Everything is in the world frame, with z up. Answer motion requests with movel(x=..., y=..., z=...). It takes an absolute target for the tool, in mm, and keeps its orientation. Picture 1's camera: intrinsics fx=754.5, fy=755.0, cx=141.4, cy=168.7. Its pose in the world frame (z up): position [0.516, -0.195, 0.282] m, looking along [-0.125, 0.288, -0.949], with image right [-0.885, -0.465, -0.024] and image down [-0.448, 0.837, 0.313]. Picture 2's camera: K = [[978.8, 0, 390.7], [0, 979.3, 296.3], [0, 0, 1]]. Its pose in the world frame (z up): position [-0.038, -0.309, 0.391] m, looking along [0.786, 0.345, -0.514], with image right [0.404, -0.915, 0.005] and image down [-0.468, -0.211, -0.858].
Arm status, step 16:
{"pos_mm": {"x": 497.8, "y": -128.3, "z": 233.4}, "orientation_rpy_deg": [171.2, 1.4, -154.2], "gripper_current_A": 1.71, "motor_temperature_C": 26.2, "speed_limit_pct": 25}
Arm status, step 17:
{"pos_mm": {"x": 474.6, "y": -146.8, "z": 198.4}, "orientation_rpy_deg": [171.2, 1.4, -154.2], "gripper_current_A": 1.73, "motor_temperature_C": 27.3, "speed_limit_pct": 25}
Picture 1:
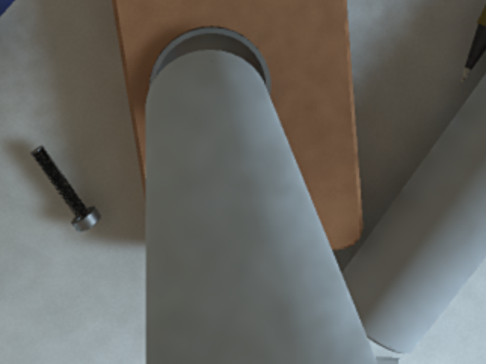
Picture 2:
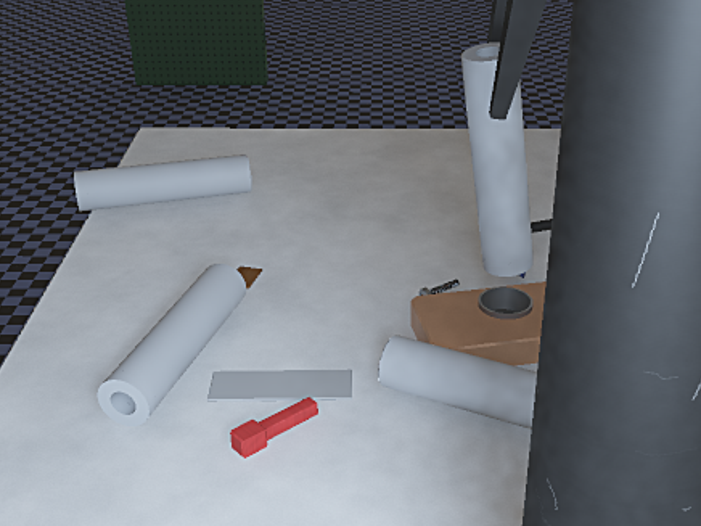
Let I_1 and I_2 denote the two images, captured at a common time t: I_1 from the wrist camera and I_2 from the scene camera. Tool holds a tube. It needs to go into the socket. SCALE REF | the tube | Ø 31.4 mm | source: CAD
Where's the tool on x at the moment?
474.6

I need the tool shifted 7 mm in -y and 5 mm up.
movel(x=474.6, y=-153.8, z=203.4)
